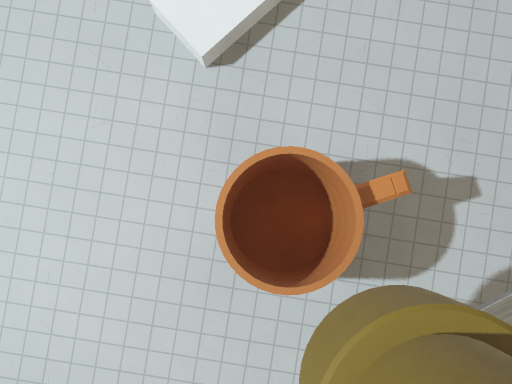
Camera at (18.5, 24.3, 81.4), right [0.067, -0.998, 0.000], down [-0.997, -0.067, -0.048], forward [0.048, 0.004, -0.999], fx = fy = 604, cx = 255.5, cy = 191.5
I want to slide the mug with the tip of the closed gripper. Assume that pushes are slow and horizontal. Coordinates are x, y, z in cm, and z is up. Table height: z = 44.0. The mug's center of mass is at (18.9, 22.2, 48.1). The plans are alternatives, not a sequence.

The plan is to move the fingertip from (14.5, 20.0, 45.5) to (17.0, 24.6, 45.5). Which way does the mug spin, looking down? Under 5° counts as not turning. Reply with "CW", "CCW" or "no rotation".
CW

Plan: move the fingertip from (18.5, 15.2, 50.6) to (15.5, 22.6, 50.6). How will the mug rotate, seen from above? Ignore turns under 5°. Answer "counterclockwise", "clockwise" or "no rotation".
clockwise
